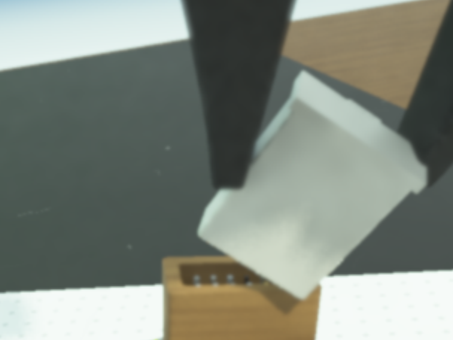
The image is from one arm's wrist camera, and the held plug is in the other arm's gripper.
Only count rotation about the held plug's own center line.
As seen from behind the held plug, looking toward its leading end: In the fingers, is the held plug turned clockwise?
yes
